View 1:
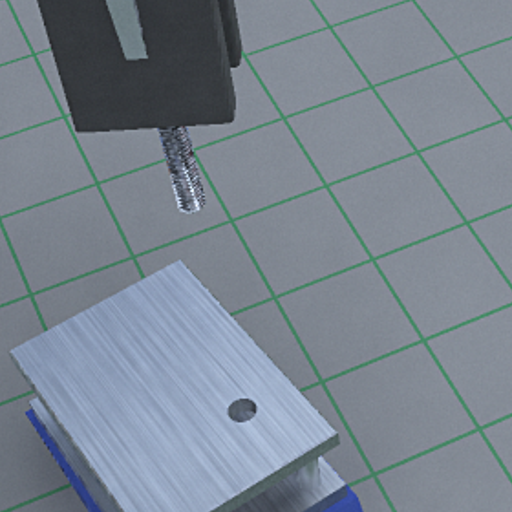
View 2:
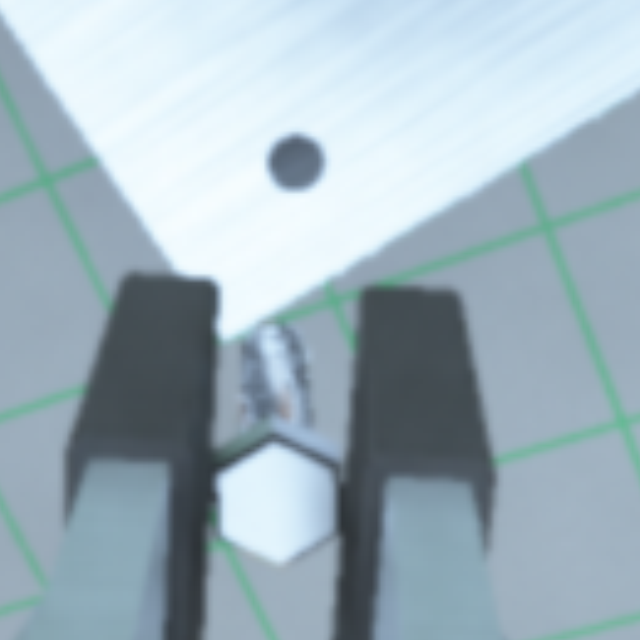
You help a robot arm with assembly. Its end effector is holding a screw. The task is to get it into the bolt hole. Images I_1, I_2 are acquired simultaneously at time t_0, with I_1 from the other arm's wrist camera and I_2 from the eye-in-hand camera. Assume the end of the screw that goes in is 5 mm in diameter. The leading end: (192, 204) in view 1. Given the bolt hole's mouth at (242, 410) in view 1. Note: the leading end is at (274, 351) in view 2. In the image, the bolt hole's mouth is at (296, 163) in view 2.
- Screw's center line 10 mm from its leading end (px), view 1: (180, 160)
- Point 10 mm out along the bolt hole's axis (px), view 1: (235, 378)
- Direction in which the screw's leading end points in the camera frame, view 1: [0.13, 0.73, 0.67]
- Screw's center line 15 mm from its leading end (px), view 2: (275, 422)
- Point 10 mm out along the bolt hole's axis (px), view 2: (294, 189)
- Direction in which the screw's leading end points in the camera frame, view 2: [0.07, -0.40, 0.91]
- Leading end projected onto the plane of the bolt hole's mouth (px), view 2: (289, 158)
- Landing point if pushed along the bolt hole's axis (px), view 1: (239, 413)
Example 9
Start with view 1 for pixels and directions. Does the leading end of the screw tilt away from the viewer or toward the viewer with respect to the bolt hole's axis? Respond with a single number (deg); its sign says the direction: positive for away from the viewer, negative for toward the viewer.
-2
